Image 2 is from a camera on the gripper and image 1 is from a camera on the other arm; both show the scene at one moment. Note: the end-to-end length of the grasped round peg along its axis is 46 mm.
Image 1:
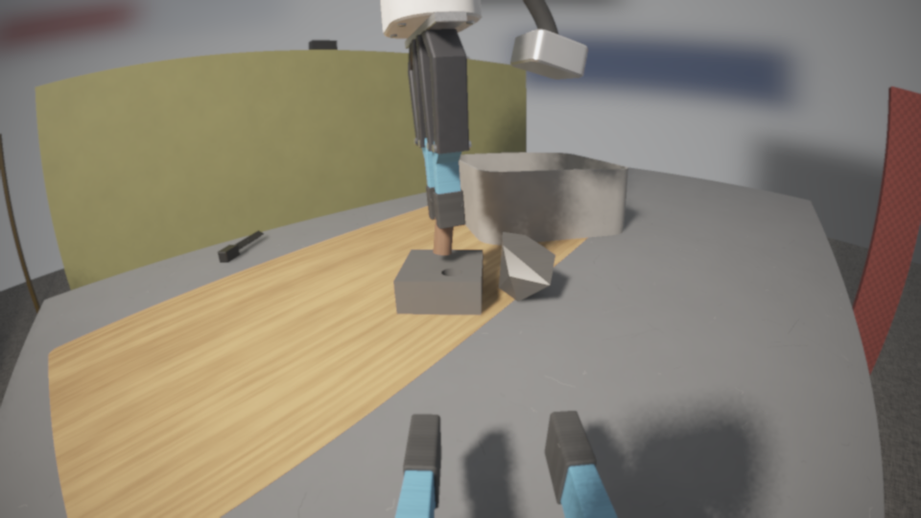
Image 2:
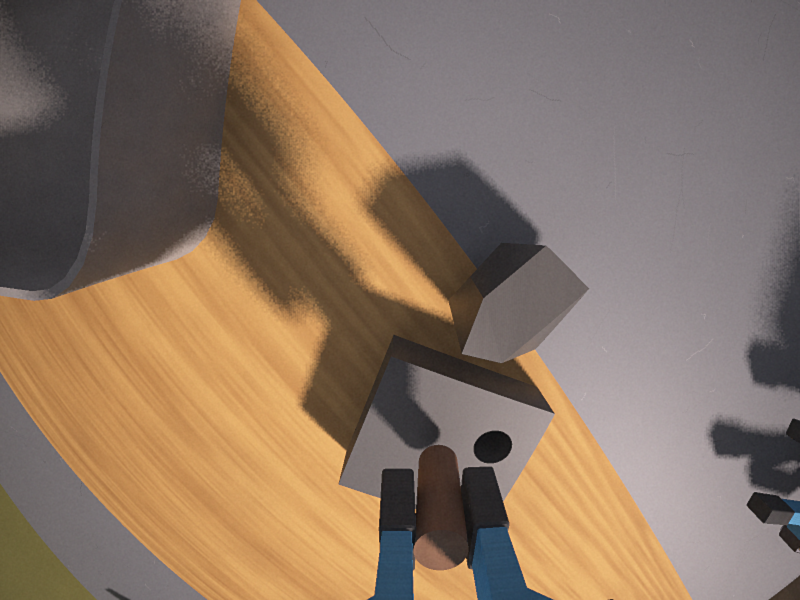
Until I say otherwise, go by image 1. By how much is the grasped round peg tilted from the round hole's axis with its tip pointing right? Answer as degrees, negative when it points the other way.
-6
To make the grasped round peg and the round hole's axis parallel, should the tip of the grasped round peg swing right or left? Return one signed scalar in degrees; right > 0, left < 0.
6
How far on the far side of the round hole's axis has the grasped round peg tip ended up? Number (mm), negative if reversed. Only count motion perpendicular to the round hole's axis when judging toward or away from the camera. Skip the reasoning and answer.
18.3
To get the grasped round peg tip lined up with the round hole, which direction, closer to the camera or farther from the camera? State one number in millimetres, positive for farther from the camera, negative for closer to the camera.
-18.3
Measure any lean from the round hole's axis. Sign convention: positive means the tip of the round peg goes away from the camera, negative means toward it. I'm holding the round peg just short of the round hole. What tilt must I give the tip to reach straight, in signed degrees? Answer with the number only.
4
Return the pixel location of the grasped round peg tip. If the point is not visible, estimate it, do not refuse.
[442, 252]
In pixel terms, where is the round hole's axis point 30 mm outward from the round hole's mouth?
[450, 226]
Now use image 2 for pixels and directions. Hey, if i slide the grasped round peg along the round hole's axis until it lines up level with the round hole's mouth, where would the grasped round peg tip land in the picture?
[436, 450]
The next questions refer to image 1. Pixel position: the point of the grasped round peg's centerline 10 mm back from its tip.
[443, 238]
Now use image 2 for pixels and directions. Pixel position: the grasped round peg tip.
[438, 461]
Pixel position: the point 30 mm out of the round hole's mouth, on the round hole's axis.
[510, 502]
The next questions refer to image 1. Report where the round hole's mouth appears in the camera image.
[451, 272]
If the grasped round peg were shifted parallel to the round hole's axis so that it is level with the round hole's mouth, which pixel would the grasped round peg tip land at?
[442, 262]
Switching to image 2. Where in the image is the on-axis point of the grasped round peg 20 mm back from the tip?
[439, 493]
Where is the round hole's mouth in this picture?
[492, 447]
